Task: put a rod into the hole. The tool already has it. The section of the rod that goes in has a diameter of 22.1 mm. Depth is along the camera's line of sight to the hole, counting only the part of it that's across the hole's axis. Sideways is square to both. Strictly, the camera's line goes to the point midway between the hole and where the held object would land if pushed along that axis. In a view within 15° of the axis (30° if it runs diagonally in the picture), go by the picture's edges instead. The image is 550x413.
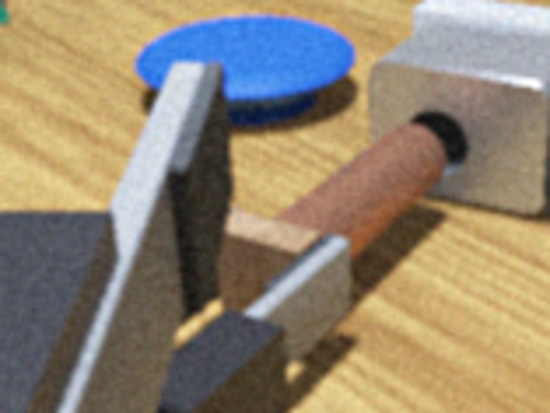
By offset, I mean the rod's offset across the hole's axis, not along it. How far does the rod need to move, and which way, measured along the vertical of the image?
2 mm toward the bottom

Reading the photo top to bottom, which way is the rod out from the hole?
Toward the top

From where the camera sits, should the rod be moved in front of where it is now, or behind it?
in front

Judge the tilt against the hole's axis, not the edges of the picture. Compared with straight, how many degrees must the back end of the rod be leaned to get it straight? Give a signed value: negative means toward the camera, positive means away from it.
-2°

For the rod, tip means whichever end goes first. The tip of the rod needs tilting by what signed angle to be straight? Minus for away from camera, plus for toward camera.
-2°

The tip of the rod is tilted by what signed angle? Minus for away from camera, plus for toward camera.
+2°

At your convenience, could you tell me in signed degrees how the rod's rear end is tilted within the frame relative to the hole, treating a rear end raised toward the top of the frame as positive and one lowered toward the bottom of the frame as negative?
+3°

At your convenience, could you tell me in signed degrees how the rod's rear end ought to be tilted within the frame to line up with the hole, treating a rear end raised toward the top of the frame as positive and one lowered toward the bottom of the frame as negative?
-3°
